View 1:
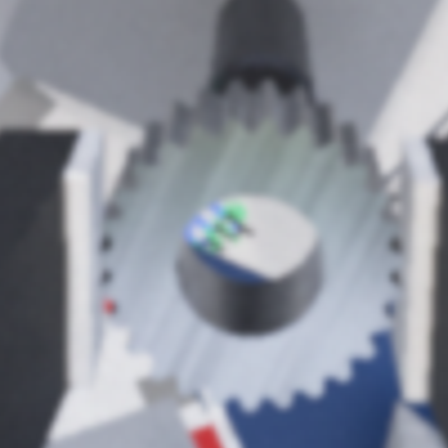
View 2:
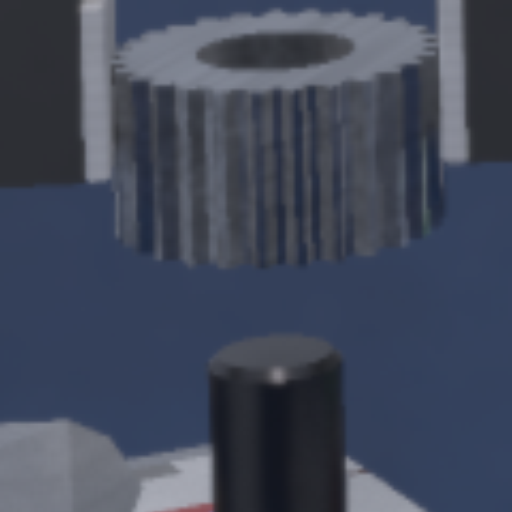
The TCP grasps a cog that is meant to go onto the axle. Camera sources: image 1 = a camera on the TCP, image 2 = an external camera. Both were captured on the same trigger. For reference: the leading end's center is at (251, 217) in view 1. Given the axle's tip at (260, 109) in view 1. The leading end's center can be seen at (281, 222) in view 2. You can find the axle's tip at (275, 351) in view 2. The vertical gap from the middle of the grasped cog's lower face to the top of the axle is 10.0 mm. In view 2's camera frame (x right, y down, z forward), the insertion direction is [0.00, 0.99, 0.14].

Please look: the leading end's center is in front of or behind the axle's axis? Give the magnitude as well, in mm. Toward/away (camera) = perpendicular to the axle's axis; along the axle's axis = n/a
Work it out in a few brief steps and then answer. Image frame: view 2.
View 2: leading end at (281, 222), axle at (275, 351)
View 1: leading end at (251, 217), axle at (260, 109)
Let g be the gap along the axis, d the offset away from view 2's camera, and s the offset to the right in view 2
s ≈ 1.0 mm
In view 2 it looks 12.4 mm out along the axis: 0.96 g + 0.29 d = 12.4
In view 1 it looks 12.0 mm out along the axis: 0.24 g + 0.97 d = 12.0
Solving: g = 9.9 mm, d = 9.9 mm
Answer: behind, 9.9 mm
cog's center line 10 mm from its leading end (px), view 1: (251, 245)
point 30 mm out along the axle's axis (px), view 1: (260, 184)
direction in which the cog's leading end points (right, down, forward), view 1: [0.00, -0.31, 0.95]
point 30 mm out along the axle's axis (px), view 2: (264, 48)
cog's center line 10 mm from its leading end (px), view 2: (278, 122)
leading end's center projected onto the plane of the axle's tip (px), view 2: (284, 321)
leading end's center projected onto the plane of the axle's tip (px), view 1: (252, 191)
